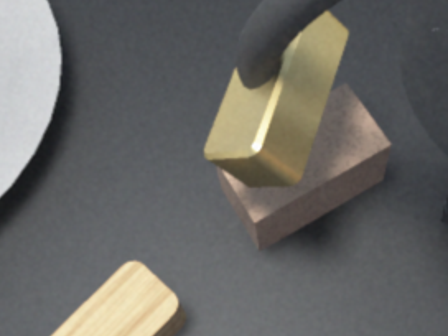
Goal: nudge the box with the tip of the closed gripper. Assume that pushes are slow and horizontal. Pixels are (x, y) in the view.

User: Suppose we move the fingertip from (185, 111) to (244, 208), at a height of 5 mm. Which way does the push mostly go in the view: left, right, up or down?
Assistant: down

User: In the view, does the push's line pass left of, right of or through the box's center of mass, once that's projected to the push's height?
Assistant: Left of it

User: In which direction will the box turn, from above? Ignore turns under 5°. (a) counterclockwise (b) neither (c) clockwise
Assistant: a
